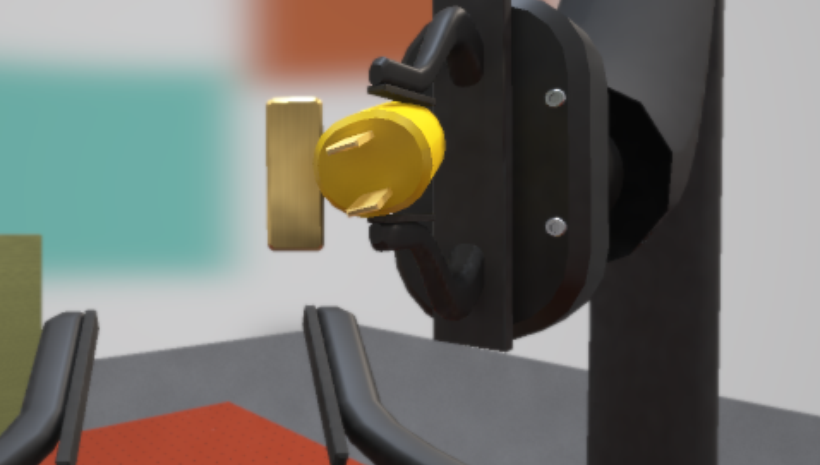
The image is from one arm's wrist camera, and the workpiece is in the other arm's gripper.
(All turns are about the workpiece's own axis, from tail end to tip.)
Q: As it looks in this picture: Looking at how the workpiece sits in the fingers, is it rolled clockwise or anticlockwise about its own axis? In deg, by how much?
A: anticlockwise, 15°

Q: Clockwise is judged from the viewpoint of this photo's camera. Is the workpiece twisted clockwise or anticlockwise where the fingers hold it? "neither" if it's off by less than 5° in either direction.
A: anticlockwise

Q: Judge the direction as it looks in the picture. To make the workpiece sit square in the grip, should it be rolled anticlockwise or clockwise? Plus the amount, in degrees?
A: clockwise, 15°

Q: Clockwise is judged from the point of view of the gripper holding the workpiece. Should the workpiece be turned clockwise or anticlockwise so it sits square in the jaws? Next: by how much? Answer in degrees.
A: anticlockwise, 15°

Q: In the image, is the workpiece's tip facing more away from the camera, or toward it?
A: toward
